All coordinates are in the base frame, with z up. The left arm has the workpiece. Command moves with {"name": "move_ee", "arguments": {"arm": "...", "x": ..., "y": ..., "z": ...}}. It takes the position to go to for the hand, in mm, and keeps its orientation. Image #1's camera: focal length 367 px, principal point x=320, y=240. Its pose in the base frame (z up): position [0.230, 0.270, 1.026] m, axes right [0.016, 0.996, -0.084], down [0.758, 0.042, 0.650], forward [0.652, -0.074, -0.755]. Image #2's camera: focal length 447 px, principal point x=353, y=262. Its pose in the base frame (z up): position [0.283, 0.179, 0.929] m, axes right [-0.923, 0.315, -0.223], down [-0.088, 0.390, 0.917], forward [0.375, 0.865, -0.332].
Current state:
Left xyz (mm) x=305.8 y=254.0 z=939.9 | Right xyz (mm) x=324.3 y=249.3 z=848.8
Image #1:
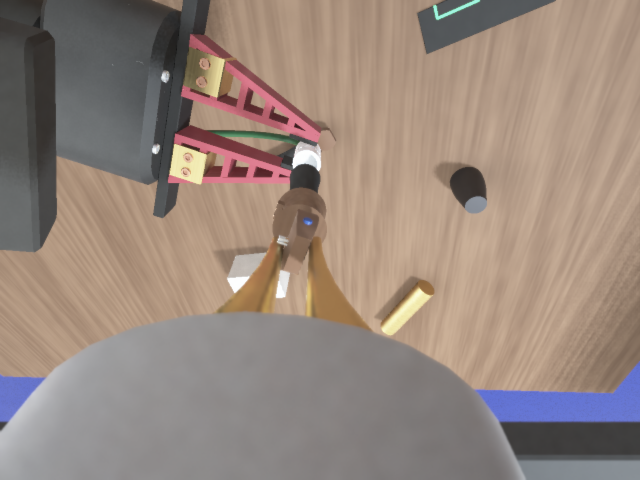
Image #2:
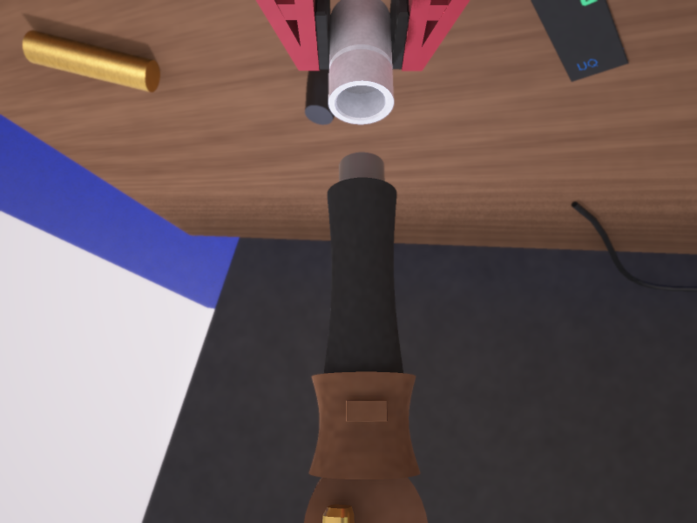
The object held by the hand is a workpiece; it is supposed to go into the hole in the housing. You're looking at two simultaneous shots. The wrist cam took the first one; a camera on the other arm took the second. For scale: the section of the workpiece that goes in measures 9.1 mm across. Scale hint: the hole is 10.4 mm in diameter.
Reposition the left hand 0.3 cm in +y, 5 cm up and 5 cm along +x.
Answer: {"name": "move_ee", "arguments": {"arm": "left", "x": 355.8, "y": 257.0, "z": 989.9}}
